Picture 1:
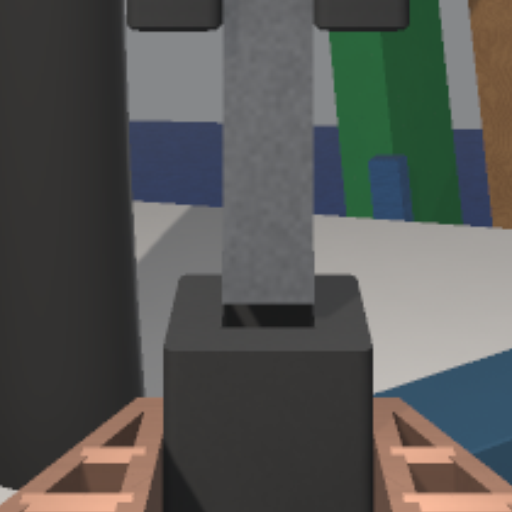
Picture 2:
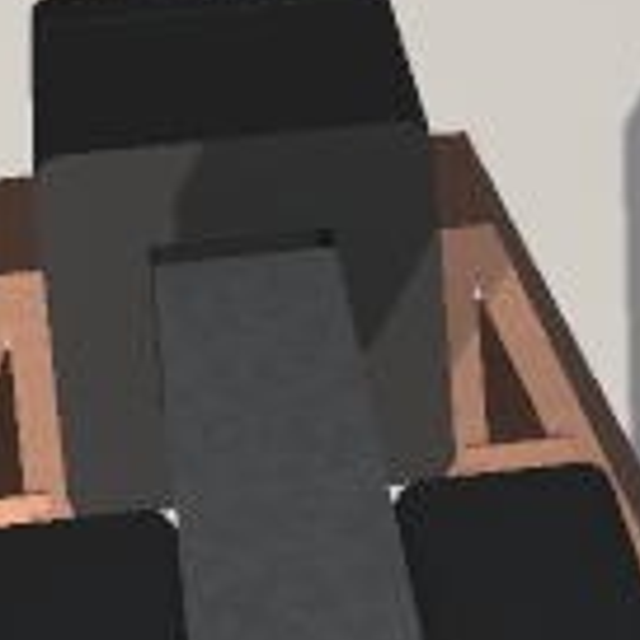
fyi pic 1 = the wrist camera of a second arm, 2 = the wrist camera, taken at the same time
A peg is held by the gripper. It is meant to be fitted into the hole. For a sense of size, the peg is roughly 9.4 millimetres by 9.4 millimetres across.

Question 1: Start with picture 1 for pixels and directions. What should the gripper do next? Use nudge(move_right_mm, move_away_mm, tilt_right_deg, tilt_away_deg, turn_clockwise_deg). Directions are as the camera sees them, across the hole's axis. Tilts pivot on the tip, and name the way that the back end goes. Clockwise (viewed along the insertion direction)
nudge(0.0, 0.0, 0, 0, 0)
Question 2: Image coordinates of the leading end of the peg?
(268, 286)
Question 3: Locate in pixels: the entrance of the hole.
(268, 309)
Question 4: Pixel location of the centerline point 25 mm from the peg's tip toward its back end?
(268, 48)
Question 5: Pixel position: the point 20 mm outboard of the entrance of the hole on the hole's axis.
(268, 117)
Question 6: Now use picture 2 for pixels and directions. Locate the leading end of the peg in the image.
(251, 340)
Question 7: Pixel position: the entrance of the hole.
(248, 322)
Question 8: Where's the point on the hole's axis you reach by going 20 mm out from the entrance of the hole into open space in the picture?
(275, 495)
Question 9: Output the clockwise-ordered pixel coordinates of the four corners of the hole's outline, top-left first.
(147, 246), (334, 227), (347, 396), (163, 415)
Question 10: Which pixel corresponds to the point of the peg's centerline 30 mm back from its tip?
(295, 623)
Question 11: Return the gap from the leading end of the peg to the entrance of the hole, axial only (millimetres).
2 mm
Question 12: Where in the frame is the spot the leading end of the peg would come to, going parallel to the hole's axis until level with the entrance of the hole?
(248, 322)
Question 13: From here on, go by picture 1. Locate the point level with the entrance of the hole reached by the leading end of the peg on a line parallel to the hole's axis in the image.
(268, 309)
